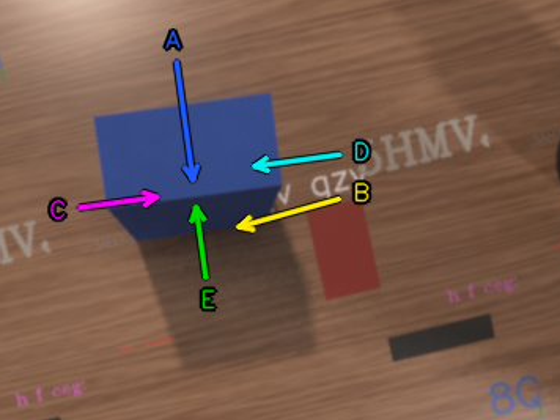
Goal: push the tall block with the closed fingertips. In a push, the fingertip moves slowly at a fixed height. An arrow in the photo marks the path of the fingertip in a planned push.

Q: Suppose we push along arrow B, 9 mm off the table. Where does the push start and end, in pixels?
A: From (339, 199) to (239, 226)

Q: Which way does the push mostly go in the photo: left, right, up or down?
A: left

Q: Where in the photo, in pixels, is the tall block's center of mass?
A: (192, 178)

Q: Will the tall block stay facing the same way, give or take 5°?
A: No.
